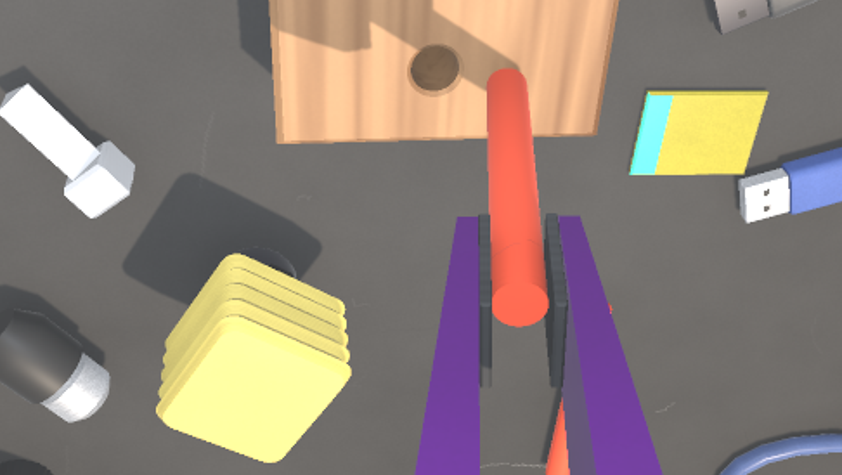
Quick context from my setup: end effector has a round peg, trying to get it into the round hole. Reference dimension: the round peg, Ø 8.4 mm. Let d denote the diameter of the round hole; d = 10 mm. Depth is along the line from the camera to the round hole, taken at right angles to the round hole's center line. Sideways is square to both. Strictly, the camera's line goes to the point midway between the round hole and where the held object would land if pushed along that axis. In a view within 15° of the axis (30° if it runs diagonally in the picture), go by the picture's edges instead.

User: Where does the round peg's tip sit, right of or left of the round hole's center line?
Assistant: Right

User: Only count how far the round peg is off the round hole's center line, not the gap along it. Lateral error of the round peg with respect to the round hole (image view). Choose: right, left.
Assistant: Right

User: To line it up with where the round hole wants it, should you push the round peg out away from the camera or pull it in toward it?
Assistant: Pull in

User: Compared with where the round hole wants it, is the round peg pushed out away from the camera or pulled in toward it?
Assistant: Pushed out

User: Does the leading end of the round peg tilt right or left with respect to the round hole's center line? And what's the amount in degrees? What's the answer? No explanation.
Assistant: 9 degrees right

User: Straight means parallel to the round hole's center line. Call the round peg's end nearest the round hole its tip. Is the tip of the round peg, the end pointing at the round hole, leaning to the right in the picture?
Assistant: Yes

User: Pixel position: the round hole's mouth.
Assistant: (435,70)

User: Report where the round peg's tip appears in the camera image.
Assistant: (506,86)

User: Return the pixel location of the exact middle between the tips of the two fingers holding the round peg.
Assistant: (516,253)

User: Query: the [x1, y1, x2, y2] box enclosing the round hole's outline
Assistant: [411, 48, 459, 92]

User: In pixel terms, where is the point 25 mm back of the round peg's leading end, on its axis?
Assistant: (510,148)

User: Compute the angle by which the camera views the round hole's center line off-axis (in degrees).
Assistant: 27

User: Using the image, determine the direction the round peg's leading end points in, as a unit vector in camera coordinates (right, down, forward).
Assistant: [0.05, -0.59, 0.81]

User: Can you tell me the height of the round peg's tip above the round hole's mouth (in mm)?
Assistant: 3

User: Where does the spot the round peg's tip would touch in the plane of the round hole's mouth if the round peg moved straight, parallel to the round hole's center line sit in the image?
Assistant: (504,81)

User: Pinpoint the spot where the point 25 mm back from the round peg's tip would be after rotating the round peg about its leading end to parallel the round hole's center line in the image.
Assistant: (533,147)
